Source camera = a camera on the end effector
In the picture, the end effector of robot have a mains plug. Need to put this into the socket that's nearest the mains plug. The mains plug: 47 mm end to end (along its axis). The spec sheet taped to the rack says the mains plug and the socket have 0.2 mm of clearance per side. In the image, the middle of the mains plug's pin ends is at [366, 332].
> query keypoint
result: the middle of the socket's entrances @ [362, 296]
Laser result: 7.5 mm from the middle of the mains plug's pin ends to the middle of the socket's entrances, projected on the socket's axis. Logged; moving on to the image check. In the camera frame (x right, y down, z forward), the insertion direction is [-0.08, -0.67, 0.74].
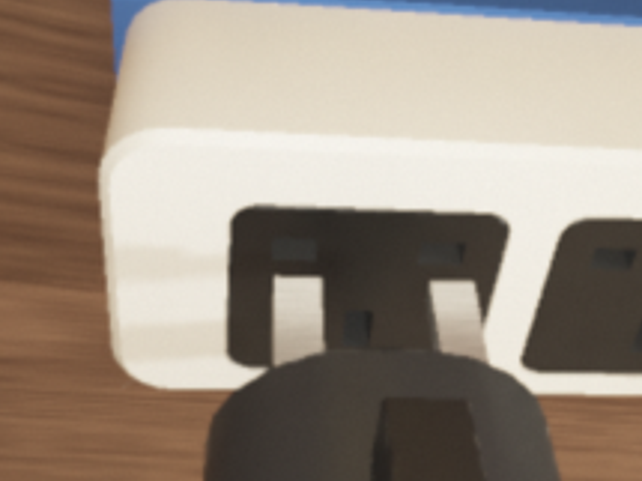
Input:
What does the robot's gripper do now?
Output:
It's lined up and straight, so push it straight in.
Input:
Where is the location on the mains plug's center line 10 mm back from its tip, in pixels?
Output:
[371, 384]
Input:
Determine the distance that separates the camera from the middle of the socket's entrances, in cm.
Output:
15.9 cm
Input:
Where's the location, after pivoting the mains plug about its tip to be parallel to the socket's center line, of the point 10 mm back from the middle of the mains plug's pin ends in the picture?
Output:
[371, 384]
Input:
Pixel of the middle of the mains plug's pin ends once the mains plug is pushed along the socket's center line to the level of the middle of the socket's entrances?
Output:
[363, 296]
